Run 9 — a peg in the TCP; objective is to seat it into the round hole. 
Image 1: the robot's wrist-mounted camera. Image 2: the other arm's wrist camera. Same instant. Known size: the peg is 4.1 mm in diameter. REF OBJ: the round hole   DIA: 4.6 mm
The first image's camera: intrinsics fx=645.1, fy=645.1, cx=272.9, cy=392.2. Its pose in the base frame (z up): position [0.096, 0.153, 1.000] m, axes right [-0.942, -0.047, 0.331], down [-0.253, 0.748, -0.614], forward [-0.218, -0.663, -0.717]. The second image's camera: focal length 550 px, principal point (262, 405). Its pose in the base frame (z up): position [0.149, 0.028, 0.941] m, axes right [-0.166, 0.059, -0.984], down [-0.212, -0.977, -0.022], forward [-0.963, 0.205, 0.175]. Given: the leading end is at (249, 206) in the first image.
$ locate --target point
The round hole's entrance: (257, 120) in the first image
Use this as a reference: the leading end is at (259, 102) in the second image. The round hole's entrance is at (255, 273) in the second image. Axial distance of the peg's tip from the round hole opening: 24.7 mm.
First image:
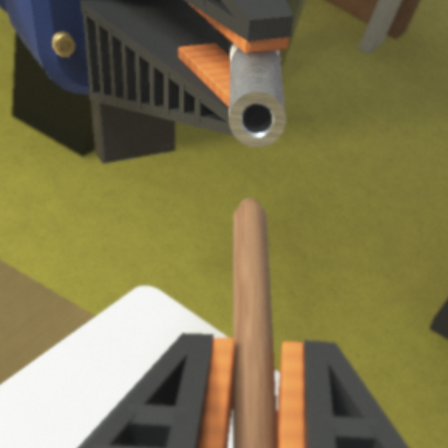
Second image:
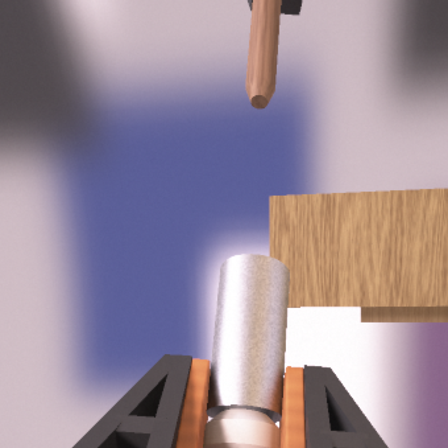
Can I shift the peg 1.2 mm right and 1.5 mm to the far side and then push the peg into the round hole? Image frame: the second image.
Yes. It's already straight, so go ahead.
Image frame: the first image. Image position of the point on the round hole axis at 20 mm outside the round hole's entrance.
(260, 194)
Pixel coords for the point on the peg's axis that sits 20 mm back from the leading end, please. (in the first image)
(252, 314)
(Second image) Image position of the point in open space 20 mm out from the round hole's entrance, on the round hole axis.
(265, 140)
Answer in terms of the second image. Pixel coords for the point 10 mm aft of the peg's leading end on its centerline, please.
(263, 44)
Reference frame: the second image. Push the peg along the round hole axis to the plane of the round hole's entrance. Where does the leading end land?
(245, 266)
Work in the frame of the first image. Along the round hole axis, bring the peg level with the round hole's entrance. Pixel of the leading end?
(248, 111)
